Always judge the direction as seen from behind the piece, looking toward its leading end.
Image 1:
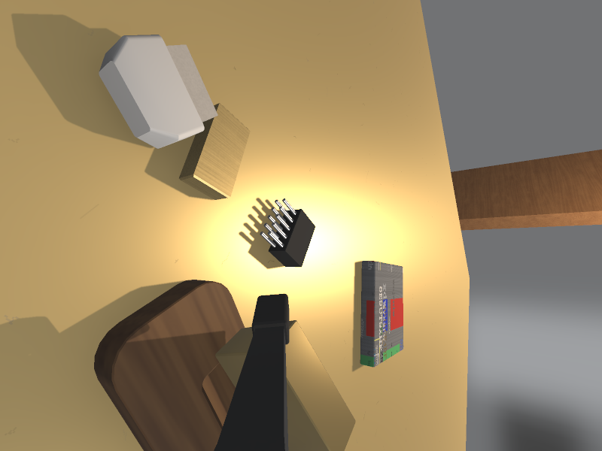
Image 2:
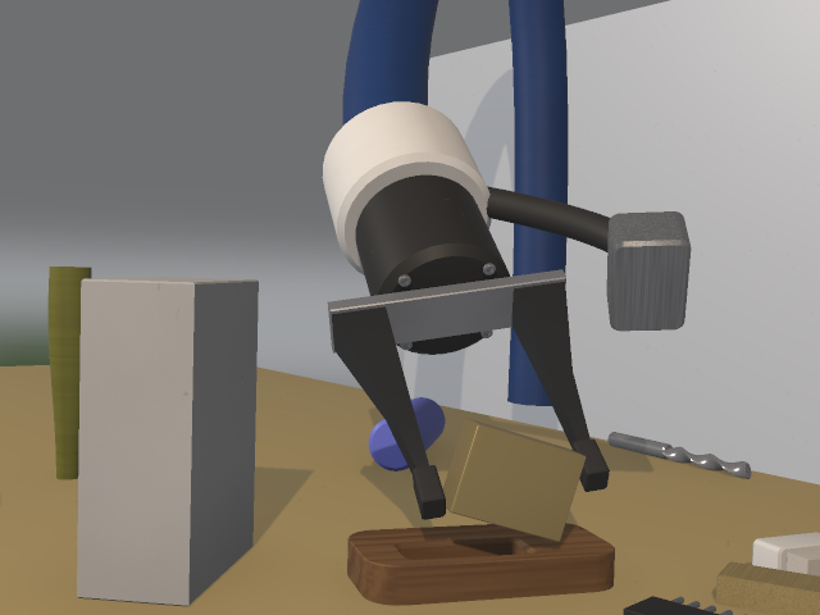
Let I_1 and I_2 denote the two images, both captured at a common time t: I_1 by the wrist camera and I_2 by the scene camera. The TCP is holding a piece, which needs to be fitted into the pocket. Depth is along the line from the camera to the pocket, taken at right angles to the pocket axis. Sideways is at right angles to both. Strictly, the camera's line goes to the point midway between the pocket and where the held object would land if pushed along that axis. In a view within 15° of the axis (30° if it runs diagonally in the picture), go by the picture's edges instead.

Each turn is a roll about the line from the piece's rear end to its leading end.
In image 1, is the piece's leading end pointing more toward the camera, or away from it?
Away

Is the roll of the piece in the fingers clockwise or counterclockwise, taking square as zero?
Counterclockwise
